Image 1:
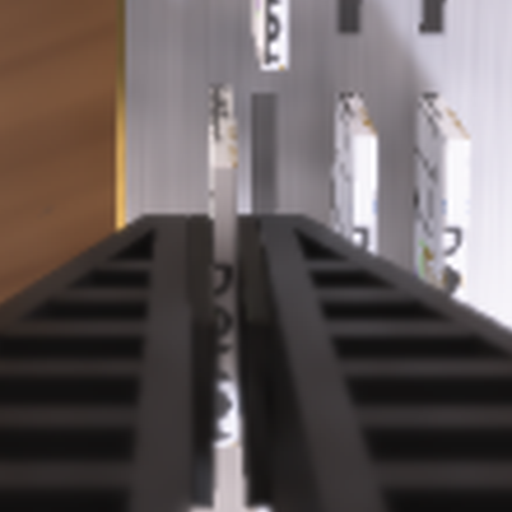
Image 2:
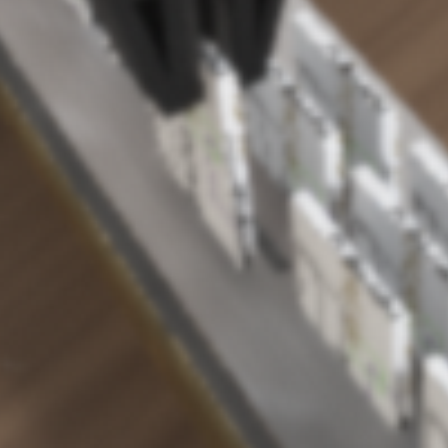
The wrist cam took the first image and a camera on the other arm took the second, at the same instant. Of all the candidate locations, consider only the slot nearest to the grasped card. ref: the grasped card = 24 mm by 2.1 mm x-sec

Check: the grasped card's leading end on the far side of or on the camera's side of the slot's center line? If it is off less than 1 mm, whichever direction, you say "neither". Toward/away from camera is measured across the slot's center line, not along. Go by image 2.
neither
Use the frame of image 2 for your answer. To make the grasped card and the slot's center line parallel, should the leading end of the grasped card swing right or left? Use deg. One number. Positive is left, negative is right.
0
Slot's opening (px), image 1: (263, 212)
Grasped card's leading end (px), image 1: (219, 204)
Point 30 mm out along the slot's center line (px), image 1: (276, 302)
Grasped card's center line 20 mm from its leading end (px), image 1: (222, 264)
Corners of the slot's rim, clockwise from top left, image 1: (252, 92), (277, 92), (274, 328), (250, 328)
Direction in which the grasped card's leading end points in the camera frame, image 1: [0.01, -0.20, 0.98]
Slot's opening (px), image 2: (242, 215)
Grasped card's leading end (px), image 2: (207, 210)
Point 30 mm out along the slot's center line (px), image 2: (221, 39)
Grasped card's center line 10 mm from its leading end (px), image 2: (199, 155)
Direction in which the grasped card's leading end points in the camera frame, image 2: [0.05, 0.66, 0.75]
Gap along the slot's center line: 2.2 mm
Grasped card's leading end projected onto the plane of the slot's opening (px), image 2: (208, 221)
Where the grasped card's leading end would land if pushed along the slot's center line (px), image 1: (219, 199)
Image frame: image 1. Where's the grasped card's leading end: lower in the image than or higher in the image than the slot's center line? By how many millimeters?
1.3 mm higher
